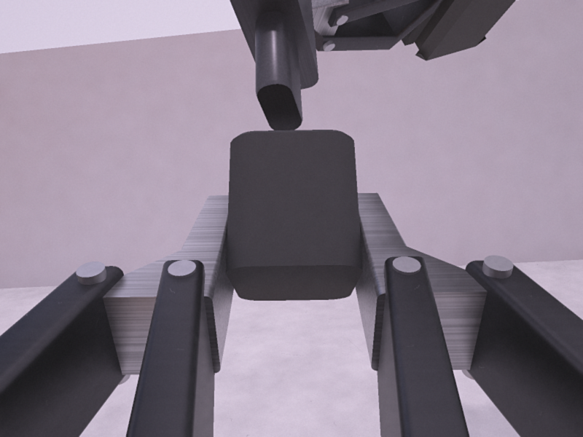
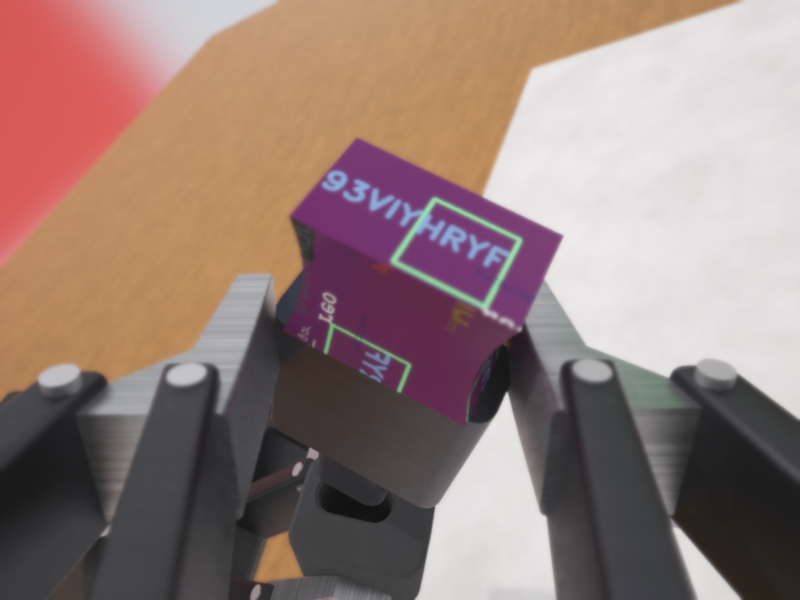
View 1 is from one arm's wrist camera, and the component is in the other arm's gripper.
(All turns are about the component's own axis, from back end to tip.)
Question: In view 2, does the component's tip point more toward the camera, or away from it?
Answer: Away
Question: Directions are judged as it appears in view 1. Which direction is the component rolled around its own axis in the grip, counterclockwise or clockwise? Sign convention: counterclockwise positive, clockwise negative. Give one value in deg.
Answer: 27
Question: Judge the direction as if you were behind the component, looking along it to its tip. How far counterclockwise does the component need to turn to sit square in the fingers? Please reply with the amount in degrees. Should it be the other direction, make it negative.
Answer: 27
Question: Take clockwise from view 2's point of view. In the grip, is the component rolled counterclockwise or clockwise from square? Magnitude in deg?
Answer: Clockwise, 27°
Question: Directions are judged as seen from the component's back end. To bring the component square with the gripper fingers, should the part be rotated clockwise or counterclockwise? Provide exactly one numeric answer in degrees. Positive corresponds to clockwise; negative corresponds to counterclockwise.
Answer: -27
